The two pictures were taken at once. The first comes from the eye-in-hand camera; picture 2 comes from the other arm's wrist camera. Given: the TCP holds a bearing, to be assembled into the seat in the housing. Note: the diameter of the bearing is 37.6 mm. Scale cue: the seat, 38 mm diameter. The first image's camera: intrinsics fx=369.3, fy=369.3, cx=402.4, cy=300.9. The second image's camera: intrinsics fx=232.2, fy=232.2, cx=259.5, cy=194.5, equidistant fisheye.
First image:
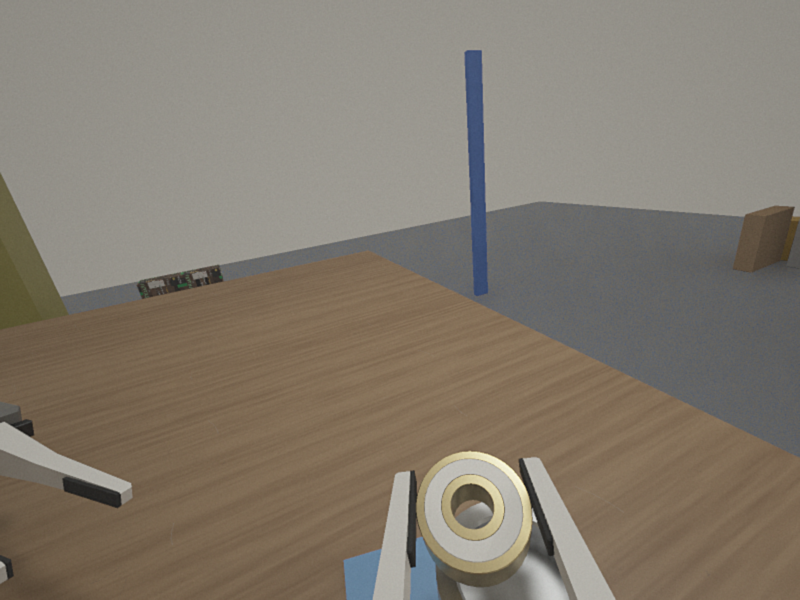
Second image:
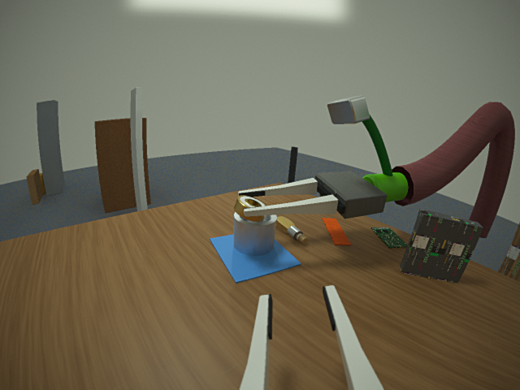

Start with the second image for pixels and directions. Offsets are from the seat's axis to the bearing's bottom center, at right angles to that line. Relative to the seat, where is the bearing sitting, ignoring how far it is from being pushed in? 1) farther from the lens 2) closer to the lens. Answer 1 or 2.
2

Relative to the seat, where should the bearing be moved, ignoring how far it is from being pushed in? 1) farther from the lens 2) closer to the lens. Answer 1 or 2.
1

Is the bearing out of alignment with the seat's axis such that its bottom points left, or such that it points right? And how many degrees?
18 deg left
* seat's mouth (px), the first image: (514, 568)
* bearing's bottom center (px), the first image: (474, 521)
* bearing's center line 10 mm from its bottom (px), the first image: (472, 509)
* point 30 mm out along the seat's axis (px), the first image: (515, 503)
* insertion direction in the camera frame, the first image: [0.11, 0.92, 0.37]
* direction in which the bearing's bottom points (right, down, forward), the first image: [0.17, 0.76, 0.62]
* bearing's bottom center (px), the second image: (249, 213)
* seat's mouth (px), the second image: (255, 215)
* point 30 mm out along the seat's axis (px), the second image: (257, 192)
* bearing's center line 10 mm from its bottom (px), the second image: (252, 205)
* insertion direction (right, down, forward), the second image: [-0.07, 0.94, 0.34]
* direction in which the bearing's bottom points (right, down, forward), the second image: [-0.37, 0.88, 0.31]
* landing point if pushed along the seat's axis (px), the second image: (248, 220)
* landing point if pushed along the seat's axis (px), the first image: (475, 539)

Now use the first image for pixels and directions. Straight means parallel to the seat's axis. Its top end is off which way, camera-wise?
Toward the camera.

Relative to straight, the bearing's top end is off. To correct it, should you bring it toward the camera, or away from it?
away
